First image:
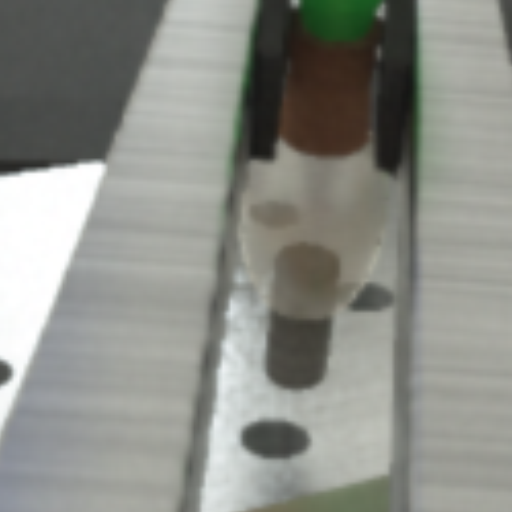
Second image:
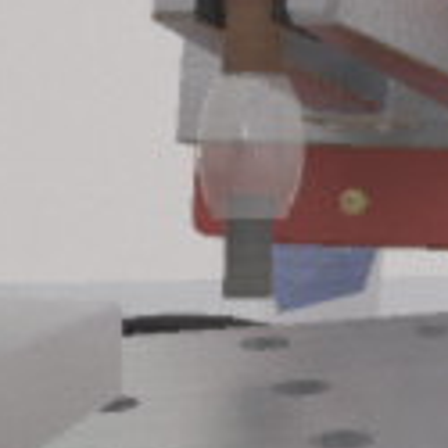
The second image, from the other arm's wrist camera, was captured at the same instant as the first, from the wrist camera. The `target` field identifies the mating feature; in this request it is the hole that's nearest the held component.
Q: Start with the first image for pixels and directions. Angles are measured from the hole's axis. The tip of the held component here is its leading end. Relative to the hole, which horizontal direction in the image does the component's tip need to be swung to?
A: Right

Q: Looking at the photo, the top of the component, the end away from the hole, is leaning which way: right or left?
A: right

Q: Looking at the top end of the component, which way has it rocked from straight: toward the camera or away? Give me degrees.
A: Toward the camera, 11°

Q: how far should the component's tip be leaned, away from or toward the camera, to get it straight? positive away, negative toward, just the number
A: -11°

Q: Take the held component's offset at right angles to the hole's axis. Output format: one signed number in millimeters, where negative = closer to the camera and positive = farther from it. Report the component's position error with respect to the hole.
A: 2.3

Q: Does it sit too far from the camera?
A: Yes.

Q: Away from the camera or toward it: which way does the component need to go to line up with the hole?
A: toward

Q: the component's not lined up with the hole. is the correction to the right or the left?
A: to the left
